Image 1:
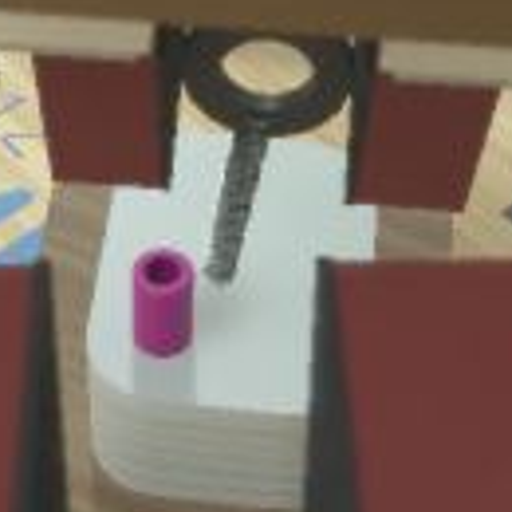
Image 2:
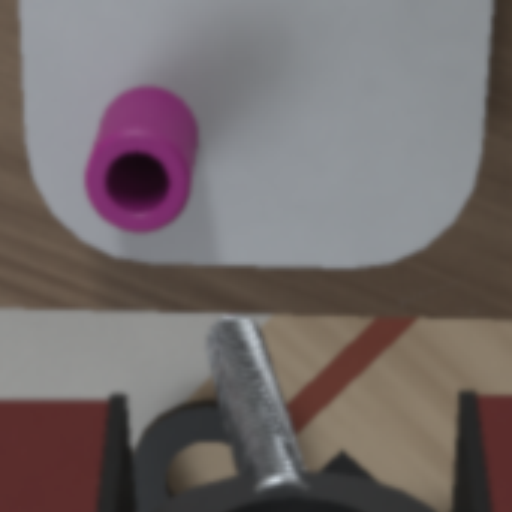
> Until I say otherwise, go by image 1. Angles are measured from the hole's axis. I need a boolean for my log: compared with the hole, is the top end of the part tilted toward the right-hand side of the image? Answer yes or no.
yes
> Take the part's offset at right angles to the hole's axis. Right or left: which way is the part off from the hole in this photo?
It's off to the right.
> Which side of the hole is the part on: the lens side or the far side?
the lens side
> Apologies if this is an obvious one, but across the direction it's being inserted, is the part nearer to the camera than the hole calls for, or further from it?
nearer
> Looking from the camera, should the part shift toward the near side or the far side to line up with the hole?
Far side
